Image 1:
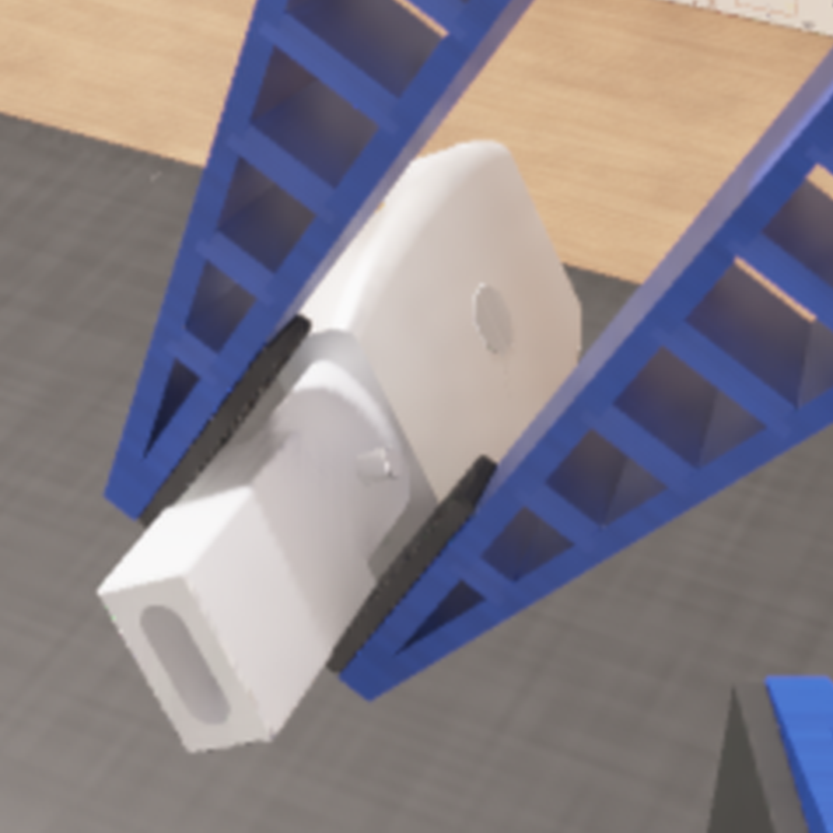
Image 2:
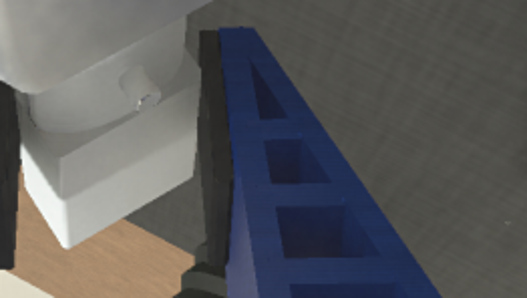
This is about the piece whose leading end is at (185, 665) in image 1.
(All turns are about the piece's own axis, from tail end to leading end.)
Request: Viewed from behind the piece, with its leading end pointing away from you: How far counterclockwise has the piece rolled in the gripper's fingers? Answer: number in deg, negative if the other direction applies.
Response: 30.8
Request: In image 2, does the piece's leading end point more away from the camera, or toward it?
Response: Away
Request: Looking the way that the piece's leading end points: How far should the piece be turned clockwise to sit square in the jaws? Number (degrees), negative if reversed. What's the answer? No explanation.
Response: 30.8
